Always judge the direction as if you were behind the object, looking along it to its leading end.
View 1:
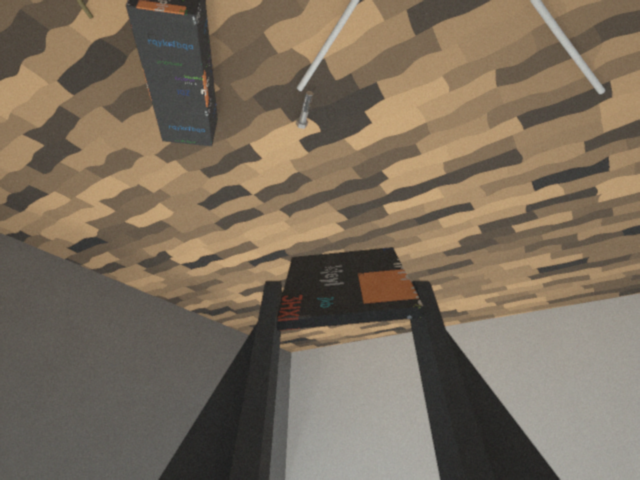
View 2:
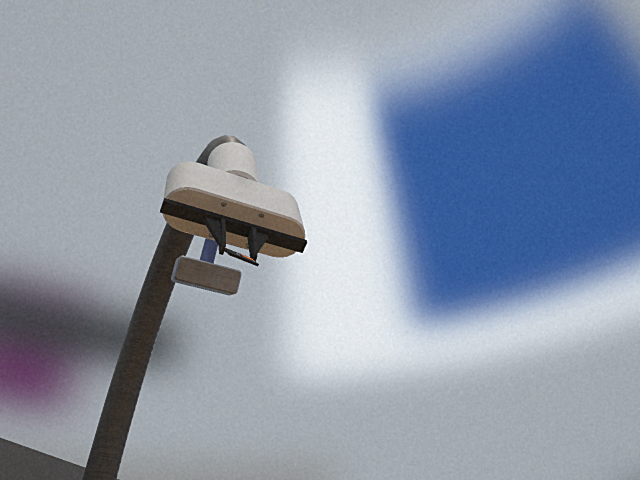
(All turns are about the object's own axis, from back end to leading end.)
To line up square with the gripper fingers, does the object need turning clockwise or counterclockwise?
Clockwise

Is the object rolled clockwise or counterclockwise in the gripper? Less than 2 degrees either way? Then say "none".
Counterclockwise
